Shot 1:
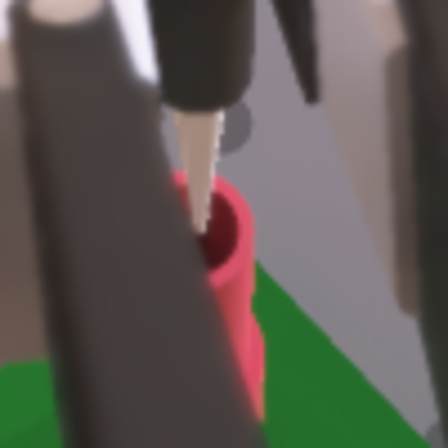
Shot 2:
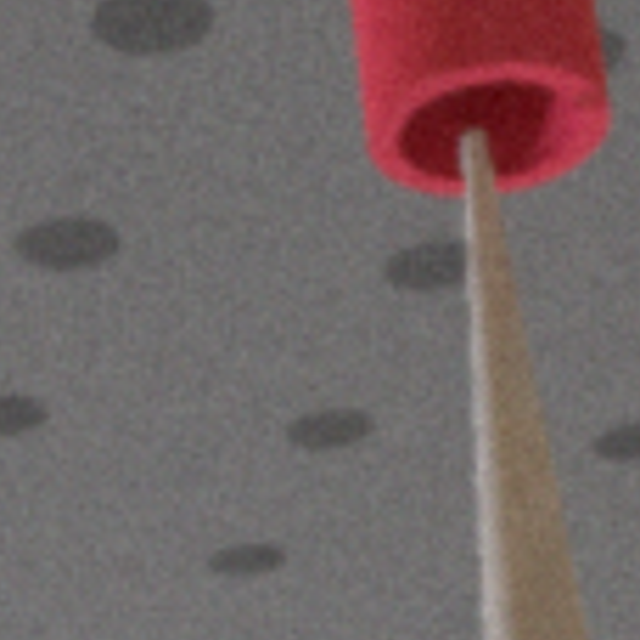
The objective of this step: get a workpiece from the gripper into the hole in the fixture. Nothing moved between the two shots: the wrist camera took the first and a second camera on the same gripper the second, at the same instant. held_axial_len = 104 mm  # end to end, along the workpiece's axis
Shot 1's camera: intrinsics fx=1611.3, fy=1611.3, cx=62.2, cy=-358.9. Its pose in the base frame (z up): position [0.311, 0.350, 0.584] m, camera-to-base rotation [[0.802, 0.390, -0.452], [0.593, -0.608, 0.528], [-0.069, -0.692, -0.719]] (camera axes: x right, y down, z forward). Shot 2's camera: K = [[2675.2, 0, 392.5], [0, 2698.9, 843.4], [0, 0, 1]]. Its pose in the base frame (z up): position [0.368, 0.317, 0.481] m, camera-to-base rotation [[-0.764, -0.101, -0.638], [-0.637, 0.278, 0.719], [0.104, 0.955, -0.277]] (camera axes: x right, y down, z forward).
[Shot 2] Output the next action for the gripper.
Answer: It's lined up and straight, so push it straight in.
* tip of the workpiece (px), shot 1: (200, 227)
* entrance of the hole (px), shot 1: (192, 228)
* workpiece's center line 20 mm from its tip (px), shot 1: (199, 150)
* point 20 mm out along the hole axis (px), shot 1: (190, 151)
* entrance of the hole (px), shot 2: (489, 132)
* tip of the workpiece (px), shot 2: (473, 136)
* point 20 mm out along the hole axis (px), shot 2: (528, 435)
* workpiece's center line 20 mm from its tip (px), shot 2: (511, 439)
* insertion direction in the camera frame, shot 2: [-0.10, -0.96, 0.28]
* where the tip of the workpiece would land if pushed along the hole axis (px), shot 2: (473, 134)
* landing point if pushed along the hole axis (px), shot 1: (200, 228)

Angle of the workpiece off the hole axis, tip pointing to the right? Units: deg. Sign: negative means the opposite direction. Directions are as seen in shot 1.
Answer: 0
